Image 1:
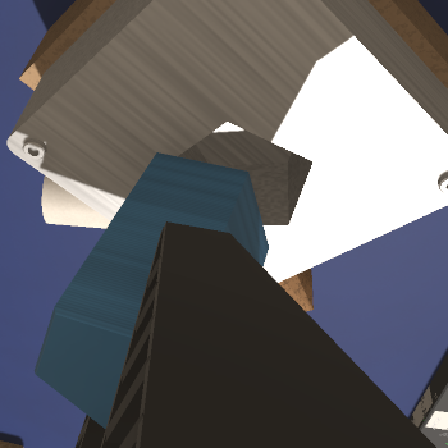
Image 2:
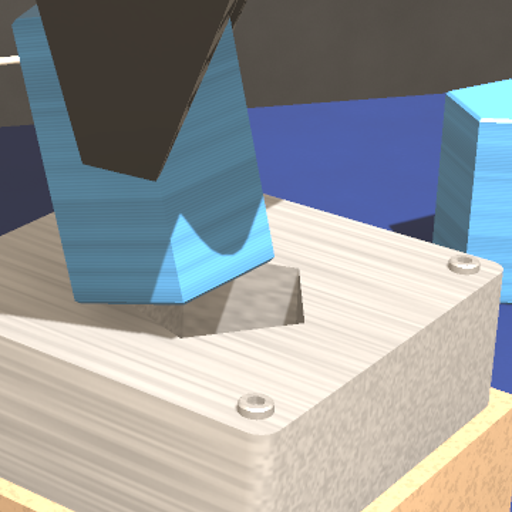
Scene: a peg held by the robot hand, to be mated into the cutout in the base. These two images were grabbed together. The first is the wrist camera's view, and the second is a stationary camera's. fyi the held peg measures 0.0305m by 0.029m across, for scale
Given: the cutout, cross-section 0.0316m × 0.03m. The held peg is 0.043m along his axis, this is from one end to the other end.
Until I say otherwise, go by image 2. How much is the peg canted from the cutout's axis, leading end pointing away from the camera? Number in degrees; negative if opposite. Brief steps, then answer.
Leading end at (172, 272)
10 mm back along its center line: (159, 211)
If it were straight, that would be at (173, 212)
The difference has a component of 2.6 px away from the camera
At about 2.61 px/mm, that's 2.6 / 2.61 = 1.0 mm
Its rear end leans asin(1.0 / 10) = 6° that way, so its leading end points towards the camera
Answer: -6
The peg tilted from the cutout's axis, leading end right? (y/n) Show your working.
Leading end at (172, 272)
10 mm back along its center line: (159, 211)
If it were straight, that would be at (173, 212)
The difference has a component of 14.1 px left
At about 6.68 px/mm, that's 14.1 / 6.68 = 2.1 mm
Its rear end leans asin(2.1 / 10) = 12° that way, so its leading end points right
Answer: yes
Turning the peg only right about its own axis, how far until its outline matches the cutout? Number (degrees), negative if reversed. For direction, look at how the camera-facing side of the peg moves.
-26
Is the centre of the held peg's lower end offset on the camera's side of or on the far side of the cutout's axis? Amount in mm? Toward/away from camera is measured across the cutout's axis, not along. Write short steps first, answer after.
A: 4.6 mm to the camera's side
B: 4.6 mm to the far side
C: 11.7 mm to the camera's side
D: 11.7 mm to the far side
Image 2: leading end at (172, 272), cutout at (215, 292)
Image 1: leading end at (200, 210), cutout at (237, 183)
Let g be the gap along the axis, d the offset away from image 2's camera, and s the offset to the right in image 2
s ≈ -6.7 mm
In image 2 it looks 2.8 mm out along the axis: 0.9 g + 0.43 d + 0.01 s = 2.8
In image 1 it looks 6.4 mm out along the axis: 0.7 g - 0.71 d + 0.1 s = 6.4
Solving: g = 5.4 mm, d = -4.6 mm
Answer: A
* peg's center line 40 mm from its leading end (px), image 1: (124, 366)
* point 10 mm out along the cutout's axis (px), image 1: (234, 218)
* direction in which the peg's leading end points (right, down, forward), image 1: [0.34, -0.52, 0.79]
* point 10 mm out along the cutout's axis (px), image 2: (217, 233)
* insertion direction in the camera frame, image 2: [-0.02, 0.91, 0.41]
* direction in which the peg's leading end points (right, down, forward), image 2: [0.19, 0.93, 0.30]
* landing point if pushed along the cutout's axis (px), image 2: (171, 304)
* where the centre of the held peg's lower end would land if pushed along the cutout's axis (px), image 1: (202, 192)
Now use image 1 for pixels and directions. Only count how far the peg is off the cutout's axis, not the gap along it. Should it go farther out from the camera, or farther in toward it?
Farther in toward the camera, 3.9 mm.
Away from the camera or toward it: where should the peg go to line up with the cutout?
Toward it
